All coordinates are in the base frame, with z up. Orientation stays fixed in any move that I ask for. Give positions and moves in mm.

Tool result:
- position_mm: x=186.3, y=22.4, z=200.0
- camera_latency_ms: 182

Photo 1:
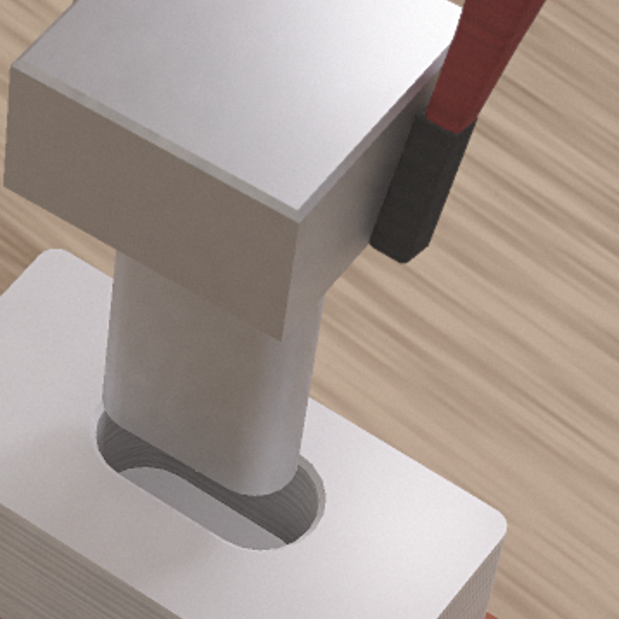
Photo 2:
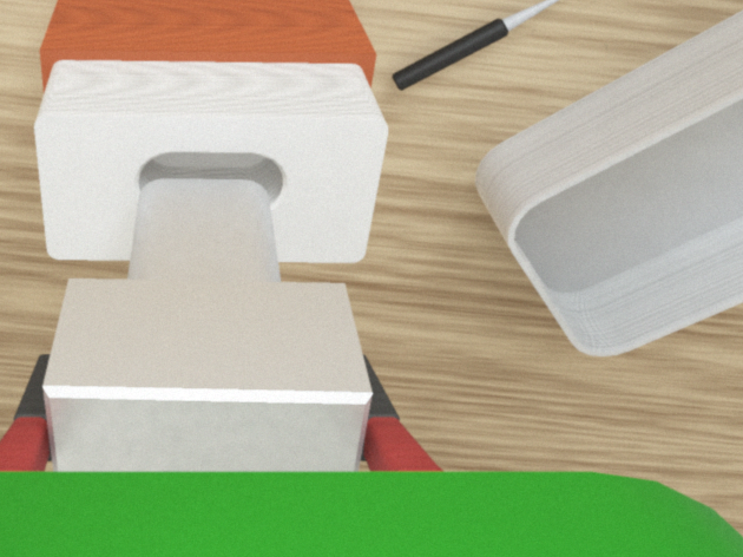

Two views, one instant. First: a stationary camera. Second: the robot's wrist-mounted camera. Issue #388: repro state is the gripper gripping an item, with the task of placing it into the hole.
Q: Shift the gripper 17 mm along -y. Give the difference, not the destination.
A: x=0.0, y=-17.0, z=0.0
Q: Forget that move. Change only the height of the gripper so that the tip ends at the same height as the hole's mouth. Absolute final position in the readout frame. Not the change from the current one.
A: x=186.3, y=22.4, z=192.4
